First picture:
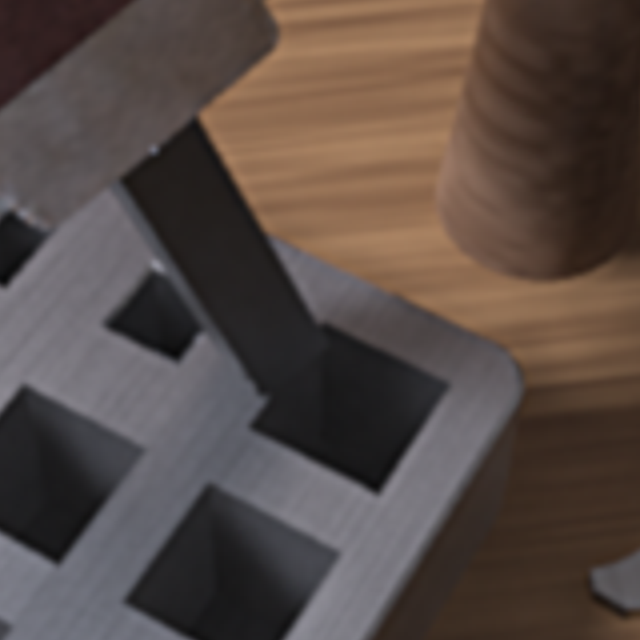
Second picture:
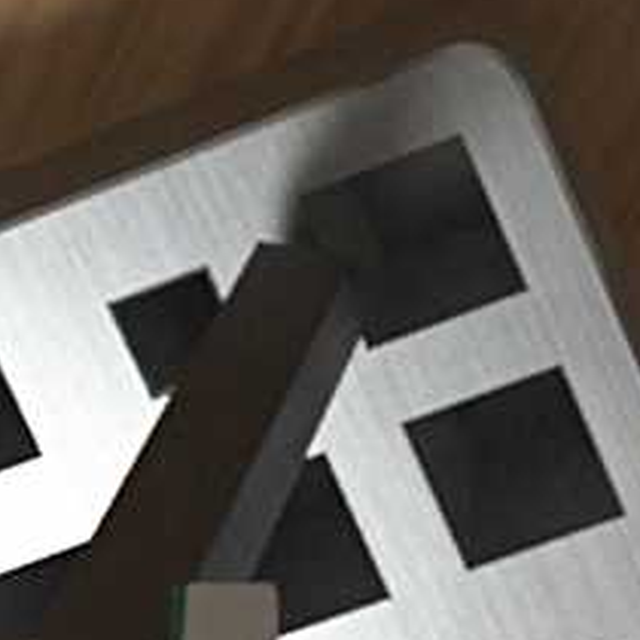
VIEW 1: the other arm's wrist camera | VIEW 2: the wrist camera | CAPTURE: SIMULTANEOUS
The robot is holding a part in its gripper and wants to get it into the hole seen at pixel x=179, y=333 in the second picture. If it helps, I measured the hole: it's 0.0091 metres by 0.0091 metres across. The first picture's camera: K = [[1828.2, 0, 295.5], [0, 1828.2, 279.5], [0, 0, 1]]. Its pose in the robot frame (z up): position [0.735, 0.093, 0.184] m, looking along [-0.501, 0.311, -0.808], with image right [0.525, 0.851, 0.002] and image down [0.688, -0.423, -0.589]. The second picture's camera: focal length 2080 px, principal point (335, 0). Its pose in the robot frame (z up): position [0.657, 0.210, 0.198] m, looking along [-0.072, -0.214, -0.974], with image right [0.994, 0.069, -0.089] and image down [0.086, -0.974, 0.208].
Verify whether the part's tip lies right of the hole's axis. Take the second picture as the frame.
yes
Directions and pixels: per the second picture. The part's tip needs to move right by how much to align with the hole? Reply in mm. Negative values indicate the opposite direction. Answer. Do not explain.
-9.4
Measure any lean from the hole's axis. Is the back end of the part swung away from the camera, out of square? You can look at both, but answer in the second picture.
Yes
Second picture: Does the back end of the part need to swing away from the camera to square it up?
No
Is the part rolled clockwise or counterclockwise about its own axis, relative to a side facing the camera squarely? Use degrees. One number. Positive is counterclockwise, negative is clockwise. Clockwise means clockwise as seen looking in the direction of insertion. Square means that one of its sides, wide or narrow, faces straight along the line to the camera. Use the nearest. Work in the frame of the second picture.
24.7
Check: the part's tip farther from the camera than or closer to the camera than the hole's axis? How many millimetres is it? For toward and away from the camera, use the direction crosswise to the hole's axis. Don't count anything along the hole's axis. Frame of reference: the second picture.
closer, 9.3 mm
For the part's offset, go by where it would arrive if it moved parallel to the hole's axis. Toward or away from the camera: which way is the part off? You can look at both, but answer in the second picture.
Toward the camera
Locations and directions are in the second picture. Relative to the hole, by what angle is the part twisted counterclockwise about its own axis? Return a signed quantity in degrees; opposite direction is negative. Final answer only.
-24.0
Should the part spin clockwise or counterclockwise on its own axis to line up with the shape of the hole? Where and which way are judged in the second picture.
counterclockwise
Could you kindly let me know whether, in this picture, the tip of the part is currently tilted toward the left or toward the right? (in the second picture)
The tip is tilted toward the right.
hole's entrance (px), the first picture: (165, 312)
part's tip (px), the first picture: (273, 346)
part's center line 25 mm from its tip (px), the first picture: (182, 201)
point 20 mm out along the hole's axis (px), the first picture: (153, 194)
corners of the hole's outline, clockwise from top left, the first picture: (153, 265), (224, 300), (177, 361), (105, 324)
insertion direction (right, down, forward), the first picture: [0.00, 0.59, 0.81]
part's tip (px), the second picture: (309, 289)
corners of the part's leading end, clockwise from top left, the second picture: (258, 240), (357, 253), (360, 338), (263, 324)
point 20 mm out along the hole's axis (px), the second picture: (138, 424)
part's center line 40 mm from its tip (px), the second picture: (143, 612)
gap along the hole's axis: 3.1 mm
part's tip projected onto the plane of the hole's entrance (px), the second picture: (313, 277)
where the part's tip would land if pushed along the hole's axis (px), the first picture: (273, 363)
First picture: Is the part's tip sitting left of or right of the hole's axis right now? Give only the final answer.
right
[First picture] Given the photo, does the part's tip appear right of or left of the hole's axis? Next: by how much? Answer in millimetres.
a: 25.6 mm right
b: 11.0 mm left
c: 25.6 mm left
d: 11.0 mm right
d
